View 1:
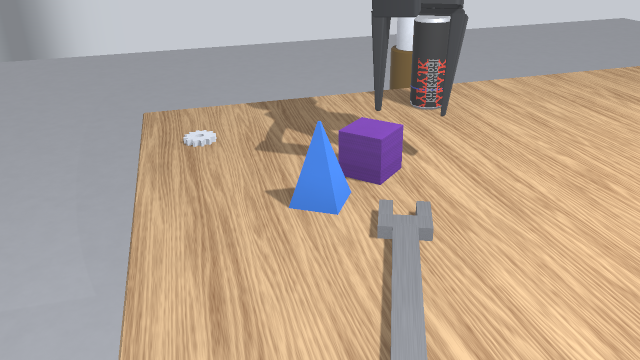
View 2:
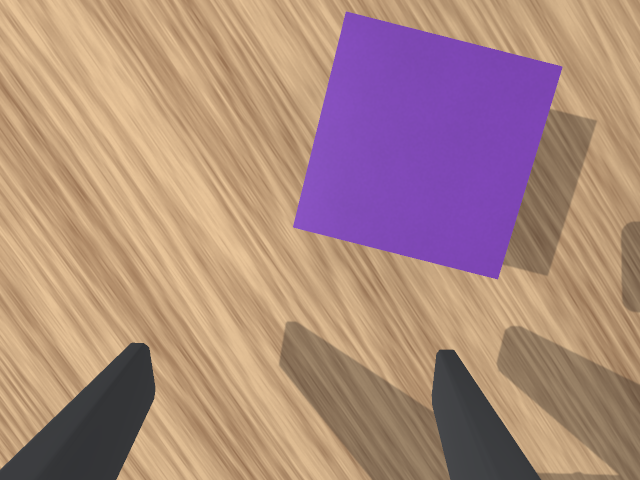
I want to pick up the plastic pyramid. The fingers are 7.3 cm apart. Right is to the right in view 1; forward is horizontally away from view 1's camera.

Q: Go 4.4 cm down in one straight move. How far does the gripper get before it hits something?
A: All the way
